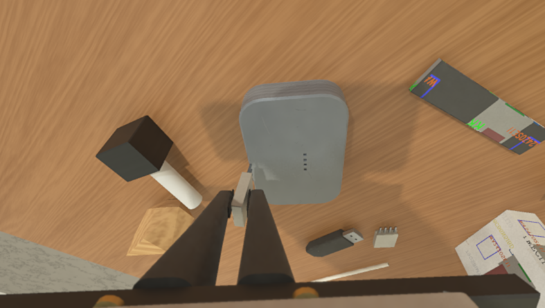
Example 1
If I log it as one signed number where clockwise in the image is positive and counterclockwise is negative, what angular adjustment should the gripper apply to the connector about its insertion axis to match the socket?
-6.7°
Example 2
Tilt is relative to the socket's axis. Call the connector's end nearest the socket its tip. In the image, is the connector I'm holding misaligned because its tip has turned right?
Yes
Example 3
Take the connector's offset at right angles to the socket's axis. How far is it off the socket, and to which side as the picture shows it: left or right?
26 mm to the left
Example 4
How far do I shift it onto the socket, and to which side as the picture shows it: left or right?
26 mm to the right
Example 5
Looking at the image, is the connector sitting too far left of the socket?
Yes
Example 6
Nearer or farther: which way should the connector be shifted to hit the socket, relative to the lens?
Nearer
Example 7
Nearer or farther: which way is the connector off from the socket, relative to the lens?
Farther
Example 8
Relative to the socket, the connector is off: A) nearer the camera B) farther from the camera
B
